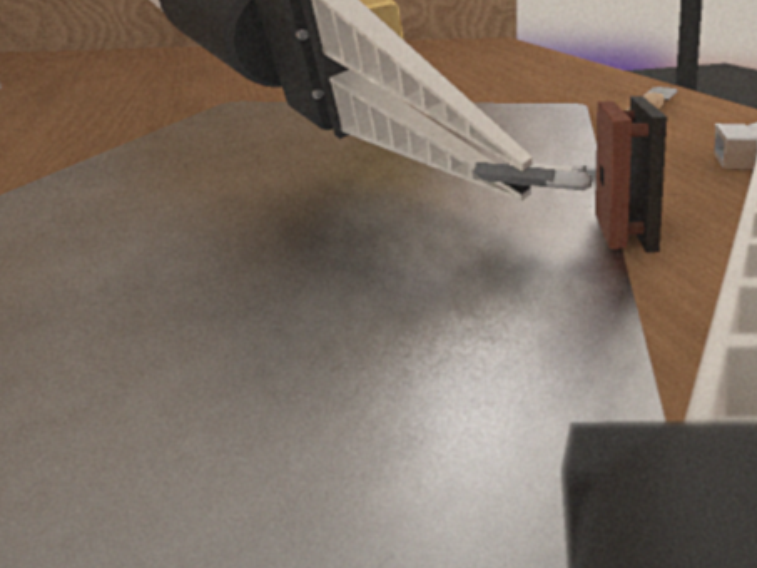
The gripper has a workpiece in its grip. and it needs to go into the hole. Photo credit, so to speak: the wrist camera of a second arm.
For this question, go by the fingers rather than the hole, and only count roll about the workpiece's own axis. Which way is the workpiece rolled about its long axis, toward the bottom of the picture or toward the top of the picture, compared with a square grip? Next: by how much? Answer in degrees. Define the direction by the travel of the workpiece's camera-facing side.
Unclear from this view: probably between 2 degrees up and 46 degrees down. A closer look or another angle would help.
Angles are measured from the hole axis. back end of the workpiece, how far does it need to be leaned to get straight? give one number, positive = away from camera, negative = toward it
-20°
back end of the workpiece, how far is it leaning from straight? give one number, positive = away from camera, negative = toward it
+20°
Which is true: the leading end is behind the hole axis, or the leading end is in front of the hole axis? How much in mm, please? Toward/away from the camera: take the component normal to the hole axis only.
Unclear from this view: somewhere between 12.0 mm in front and 4.0 mm behind. I'd look again from closer, or from another side.
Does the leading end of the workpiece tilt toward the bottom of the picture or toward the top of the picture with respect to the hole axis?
down
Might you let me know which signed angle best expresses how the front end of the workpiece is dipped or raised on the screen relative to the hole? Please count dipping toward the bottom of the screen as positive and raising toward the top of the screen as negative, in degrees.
+9°
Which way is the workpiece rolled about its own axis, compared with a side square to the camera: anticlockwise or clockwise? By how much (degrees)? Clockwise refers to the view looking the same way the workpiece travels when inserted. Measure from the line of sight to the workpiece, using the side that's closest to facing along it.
Can't tell exactly from this view: probably between 20 degrees clockwise and 27 degrees anticlockwise. I'd look again from closer, or from another side.
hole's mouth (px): (602, 175)
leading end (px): (591, 182)
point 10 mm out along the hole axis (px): (578, 176)
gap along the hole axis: 4.6 mm
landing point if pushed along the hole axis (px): (601, 181)
